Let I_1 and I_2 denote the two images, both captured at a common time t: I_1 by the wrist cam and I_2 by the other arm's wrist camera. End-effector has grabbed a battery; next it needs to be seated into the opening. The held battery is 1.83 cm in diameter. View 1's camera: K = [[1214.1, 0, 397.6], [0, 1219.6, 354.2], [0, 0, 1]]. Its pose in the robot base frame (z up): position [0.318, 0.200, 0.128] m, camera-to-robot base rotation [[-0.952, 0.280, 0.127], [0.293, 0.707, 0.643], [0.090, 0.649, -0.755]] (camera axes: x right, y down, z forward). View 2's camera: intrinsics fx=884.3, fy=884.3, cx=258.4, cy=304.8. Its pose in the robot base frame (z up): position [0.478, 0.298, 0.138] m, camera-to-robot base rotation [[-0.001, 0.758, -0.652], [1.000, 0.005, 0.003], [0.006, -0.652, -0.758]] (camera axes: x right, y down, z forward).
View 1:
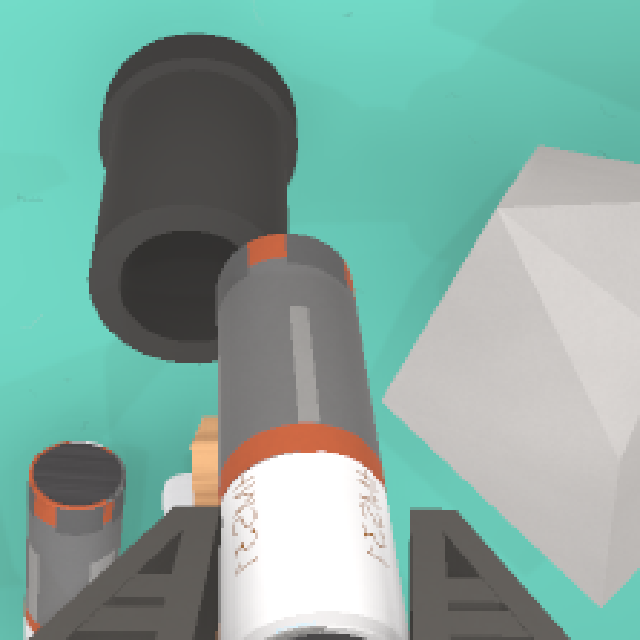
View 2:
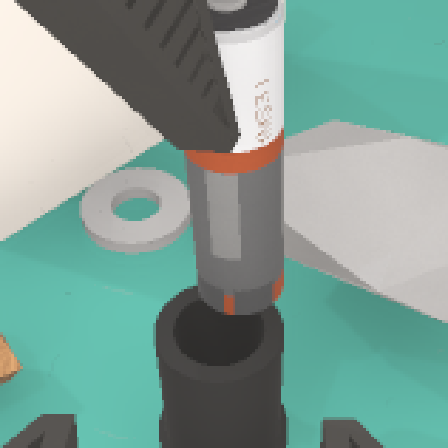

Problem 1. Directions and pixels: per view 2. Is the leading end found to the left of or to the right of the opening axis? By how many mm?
Right, 4.8 mm
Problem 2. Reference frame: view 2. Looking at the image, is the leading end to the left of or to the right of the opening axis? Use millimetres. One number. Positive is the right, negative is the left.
4.8
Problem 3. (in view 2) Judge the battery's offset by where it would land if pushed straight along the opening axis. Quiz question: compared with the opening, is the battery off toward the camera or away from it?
Away from it
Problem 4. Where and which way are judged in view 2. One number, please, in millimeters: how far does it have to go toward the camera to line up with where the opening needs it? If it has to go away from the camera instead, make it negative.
+11.7 mm
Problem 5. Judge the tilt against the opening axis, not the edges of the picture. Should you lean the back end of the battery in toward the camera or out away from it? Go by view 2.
toward
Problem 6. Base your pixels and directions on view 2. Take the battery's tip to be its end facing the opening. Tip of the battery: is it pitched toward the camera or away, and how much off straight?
Toward, 2°
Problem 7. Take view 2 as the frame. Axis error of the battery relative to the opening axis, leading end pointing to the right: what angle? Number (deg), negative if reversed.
1
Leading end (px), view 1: [285, 289]
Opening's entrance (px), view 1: [190, 288]
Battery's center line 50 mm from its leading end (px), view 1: [308, 570]
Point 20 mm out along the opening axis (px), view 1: [184, 388]
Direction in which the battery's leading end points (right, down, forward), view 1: [-0.12, -0.62, 0.78]
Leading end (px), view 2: [240, 284]
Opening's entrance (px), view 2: [218, 329]
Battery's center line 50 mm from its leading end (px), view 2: [230, 83]
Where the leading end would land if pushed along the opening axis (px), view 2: [240, 286]
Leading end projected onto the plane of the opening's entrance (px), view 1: [285, 286]
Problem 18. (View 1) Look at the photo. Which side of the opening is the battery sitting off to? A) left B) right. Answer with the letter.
B
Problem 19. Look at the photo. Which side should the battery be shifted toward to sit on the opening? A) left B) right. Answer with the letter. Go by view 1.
A
